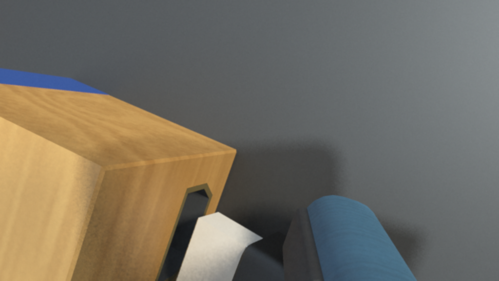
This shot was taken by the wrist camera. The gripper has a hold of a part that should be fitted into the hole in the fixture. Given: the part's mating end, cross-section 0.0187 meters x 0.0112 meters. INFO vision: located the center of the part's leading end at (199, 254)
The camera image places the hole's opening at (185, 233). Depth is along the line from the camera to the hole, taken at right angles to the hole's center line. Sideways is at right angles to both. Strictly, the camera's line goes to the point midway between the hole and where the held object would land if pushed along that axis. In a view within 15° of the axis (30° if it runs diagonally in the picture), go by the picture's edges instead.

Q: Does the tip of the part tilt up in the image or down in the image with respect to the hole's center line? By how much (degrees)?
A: Up, 5°
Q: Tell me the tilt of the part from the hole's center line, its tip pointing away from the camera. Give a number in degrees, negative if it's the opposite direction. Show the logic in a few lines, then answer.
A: If it were straight, the part would be seen about 73° from end-on
It's seen about 66° from end-on
Its tail end leans 73 - 66 = 7° closer to the camera, so its tip points farther from the camera
Answer: +7
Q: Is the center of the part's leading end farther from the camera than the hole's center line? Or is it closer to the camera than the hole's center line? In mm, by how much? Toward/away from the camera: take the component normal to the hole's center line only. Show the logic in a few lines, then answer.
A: Tip at (199, 254), hole at (185, 233)
Gap along the axis ≈ 3.9 mm
Pushed straight in, it lands at (182, 245)
Its miss has a component of 2.8 px farther from the camera
Scale that way ≈ 1.69 px/mm
Offset = 2.8 / 1.69 = 1.7 mm
Answer: Farther, 1.7 mm
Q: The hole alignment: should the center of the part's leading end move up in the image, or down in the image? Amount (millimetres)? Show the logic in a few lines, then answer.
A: Tip at (199, 254), hole at (185, 233)
Gap along the axis ≈ 3.9 mm
Pushed straight in, it lands at (182, 245)
Its miss has a component of 12.2 px down in the image
Scale that way ≈ 5.16 px/mm
Offset = 12.2 / 5.16 = 2.4 mm
Answer: Up, 2.4 mm
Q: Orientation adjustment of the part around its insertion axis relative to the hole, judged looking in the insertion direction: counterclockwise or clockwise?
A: clockwise
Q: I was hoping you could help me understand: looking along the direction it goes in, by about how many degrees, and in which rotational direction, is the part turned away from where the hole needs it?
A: 3° counterclockwise
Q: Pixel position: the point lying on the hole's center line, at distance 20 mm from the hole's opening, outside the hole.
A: (275, 279)
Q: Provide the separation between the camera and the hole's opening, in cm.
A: 9.6 cm
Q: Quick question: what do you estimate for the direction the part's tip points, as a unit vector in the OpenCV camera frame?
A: [-0.81, -0.39, 0.43]
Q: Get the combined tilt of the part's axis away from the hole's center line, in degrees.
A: 9°
